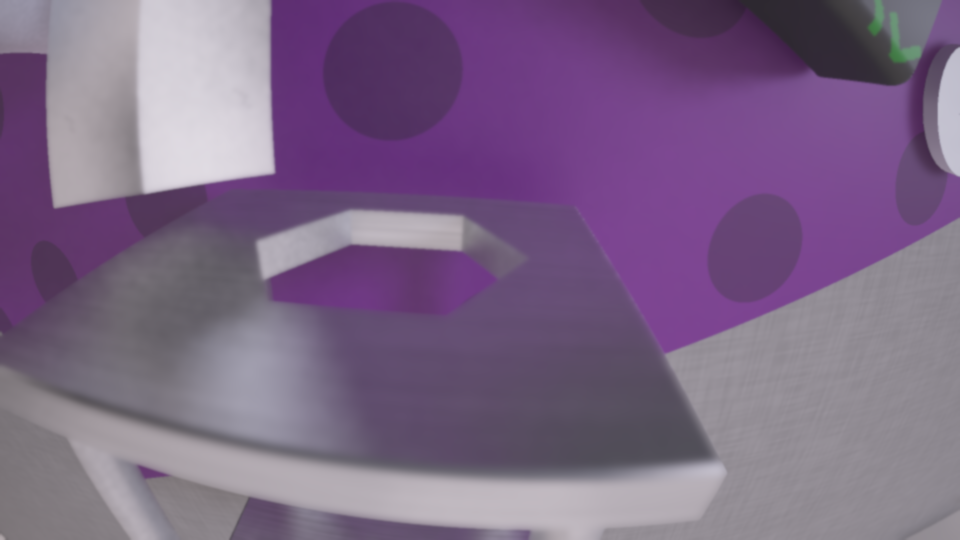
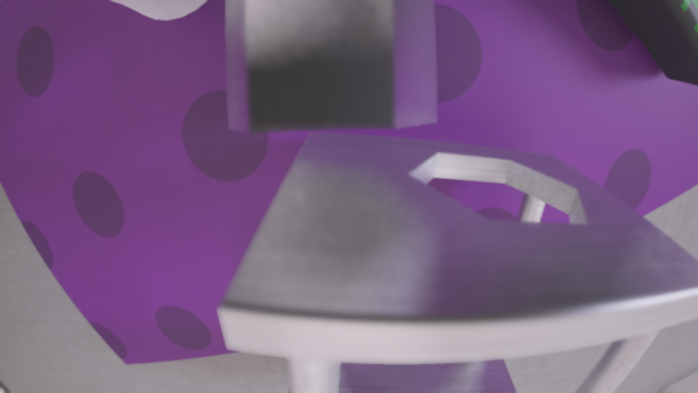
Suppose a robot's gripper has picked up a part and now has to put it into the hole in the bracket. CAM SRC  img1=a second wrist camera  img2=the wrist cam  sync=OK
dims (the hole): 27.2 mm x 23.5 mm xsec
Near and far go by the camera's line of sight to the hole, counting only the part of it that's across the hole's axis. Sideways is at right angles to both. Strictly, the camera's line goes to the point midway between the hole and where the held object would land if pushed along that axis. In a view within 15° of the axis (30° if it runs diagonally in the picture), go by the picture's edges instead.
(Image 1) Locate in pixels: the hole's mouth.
(385, 248)

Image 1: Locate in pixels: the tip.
(169, 185)

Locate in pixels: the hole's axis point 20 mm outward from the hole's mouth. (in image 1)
(388, 29)

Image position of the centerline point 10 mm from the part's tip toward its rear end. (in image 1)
(164, 91)

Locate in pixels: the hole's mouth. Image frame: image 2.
(503, 182)

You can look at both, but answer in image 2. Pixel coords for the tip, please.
(330, 123)

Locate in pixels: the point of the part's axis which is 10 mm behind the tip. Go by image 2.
(328, 42)

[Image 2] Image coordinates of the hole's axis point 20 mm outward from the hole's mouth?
(527, 35)

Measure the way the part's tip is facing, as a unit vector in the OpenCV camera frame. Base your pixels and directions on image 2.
[0.03, 0.96, 0.27]

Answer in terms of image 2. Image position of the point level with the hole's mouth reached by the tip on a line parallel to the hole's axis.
(328, 169)

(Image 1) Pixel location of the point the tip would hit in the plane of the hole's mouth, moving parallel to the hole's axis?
(177, 237)

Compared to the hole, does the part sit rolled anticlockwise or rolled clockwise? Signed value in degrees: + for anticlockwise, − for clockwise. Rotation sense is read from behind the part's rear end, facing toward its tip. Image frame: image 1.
0

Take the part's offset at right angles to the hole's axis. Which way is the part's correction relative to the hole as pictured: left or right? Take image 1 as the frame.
Right

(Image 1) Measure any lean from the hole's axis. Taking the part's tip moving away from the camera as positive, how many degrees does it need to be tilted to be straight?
10°

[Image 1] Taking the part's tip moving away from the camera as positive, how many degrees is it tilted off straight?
-10°

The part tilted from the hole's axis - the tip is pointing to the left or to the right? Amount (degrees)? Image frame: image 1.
right, 1 degree

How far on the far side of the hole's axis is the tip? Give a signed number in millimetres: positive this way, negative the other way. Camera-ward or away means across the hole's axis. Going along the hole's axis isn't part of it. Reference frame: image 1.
+11

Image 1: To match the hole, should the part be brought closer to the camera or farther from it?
Closer
